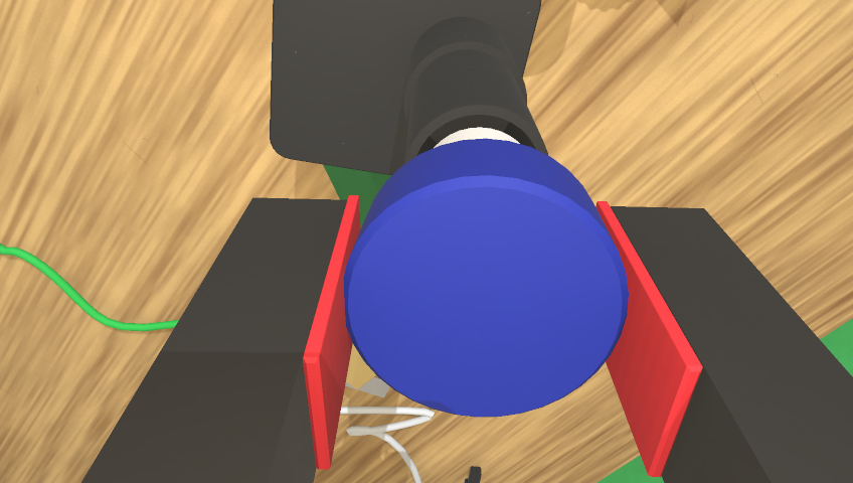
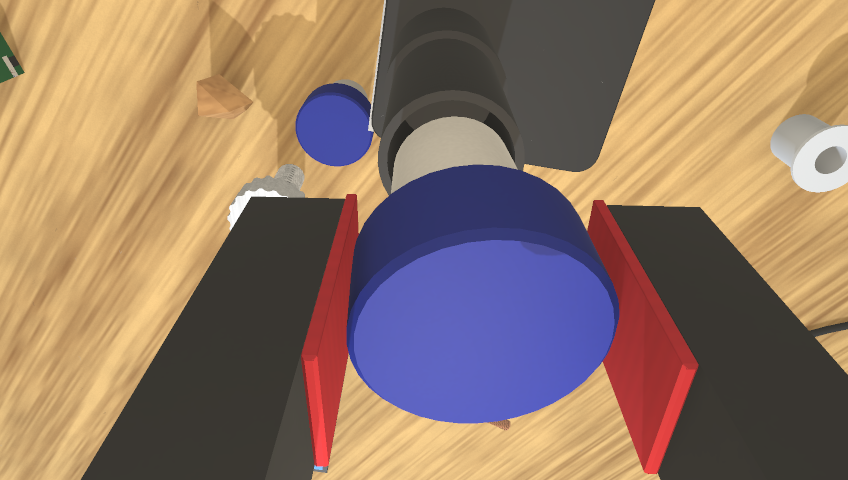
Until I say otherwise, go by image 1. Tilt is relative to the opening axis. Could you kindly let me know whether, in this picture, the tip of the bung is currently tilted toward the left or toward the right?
The tip is tilted toward the right.
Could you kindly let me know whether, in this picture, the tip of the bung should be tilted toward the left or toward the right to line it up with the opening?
The tip should be tilted toward the left.
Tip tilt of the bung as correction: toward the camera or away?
As correction, the tip should be tilted 6° toward the camera.
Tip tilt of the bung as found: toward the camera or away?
As found, the tip is tilted 6° away from the camera.
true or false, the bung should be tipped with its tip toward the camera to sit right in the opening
true
